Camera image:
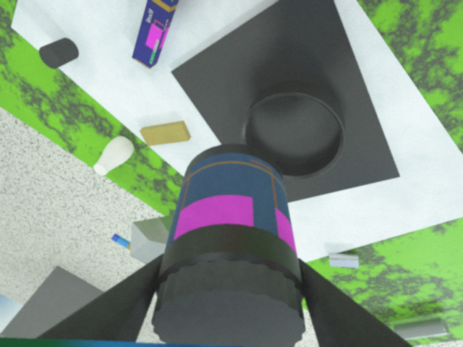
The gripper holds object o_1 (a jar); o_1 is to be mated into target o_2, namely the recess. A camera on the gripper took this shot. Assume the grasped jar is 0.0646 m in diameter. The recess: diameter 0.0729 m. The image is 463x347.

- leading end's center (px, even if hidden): [233, 183]
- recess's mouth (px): [290, 141]
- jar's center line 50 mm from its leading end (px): [231, 245]
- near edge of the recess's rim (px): [306, 99]
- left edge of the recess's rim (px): [245, 127]
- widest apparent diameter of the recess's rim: 96 px
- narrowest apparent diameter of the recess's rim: 80 px
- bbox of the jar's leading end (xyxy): [187, 144, 279, 216]
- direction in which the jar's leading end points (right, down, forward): [0.03, -0.61, 0.79]
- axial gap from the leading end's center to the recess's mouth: 56.2 mm
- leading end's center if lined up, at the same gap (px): [278, 190]
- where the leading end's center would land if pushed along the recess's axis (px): [252, 138]
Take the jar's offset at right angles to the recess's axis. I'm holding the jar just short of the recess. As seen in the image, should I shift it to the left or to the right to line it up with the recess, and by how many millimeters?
To the right, 28.9 mm
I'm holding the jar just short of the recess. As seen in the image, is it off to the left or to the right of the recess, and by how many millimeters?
To the left, 28.9 mm
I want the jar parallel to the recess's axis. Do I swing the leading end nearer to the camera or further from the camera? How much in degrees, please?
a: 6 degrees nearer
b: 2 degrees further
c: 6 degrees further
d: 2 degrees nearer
a
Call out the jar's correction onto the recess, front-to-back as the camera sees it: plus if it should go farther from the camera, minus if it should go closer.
-7.4 mm
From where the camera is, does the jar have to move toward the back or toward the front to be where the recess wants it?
front
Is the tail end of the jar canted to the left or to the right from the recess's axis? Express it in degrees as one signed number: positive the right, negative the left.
14
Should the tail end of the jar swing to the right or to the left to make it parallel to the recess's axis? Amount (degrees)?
left, 14 degrees
